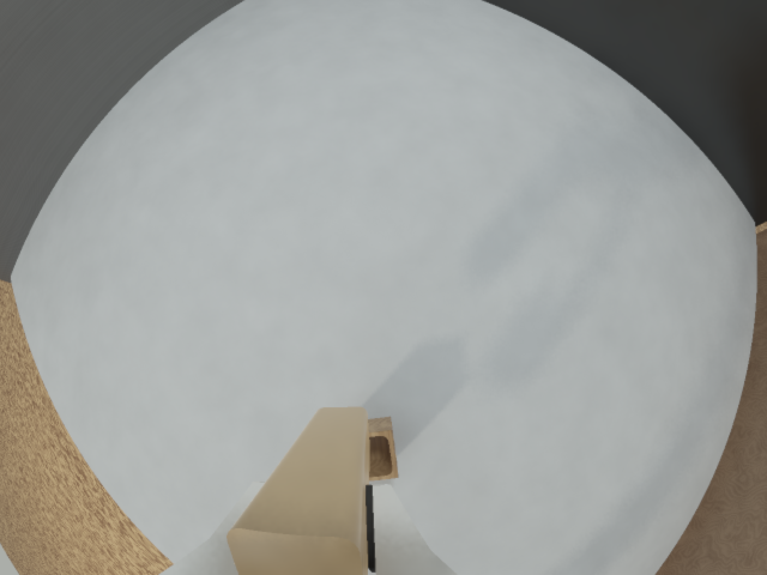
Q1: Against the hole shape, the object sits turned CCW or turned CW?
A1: CW
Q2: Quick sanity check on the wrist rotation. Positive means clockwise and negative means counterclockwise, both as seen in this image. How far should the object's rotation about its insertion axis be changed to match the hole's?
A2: -4.4°
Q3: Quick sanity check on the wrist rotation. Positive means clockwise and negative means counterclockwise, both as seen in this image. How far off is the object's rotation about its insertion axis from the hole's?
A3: 4.4°
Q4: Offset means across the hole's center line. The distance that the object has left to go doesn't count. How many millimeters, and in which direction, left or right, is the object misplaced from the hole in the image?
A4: 18.8 mm, left
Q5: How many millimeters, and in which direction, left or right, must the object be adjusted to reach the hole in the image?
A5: 18.8 mm, right
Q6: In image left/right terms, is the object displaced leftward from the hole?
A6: Yes
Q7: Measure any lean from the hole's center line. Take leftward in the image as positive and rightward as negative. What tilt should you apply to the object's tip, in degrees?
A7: -3.8°
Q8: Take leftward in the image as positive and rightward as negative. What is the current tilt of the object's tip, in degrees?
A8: 3.8°
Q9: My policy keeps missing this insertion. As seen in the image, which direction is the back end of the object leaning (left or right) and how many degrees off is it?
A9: Right, 3.8 degrees
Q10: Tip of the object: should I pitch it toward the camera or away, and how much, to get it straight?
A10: Away, 3.4°
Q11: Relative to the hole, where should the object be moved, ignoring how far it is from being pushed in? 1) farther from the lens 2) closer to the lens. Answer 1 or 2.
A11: 1
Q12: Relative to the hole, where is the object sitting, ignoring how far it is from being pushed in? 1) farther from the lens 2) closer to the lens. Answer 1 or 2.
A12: 2
